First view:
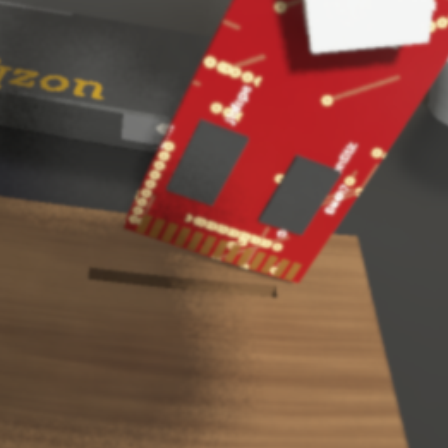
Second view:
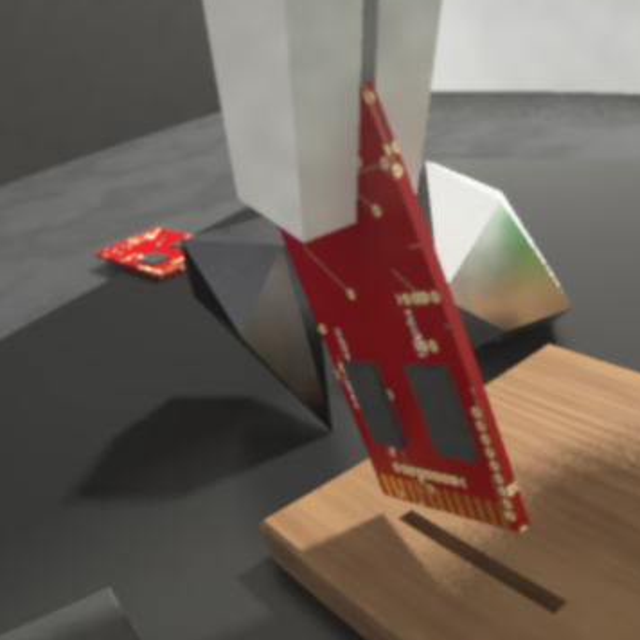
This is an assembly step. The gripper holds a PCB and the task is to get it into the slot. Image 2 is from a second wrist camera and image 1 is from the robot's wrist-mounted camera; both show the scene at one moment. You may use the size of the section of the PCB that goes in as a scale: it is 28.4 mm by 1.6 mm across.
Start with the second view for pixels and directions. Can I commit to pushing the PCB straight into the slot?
No. Swing the PCB's tail end 11 degrees right and 12 degrees towards the camera, pivoting on its tip. Shift the PCB 0.0027 m right and 0.0029 m towards the camera. Then slide it straight in.
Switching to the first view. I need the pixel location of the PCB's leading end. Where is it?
[213, 255]
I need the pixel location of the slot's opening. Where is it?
[183, 283]
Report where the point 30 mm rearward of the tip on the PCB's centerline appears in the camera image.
[304, 96]
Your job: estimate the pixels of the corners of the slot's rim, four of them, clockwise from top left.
[89, 267], [275, 285], [277, 297], [87, 279]
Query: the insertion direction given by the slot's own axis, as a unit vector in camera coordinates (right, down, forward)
[-0.23, 0.86, 0.46]
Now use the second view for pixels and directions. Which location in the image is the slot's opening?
[476, 557]
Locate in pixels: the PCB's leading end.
[450, 510]
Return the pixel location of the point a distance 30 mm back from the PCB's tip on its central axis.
[370, 298]
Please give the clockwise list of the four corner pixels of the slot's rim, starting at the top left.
[397, 518], [411, 509], [568, 601], [554, 614]
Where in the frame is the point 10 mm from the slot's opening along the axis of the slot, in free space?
[470, 500]
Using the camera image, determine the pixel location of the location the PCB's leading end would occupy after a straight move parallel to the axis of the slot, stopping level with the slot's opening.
[455, 546]
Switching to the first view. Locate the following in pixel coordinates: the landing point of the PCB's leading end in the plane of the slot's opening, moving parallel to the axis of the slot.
[208, 285]
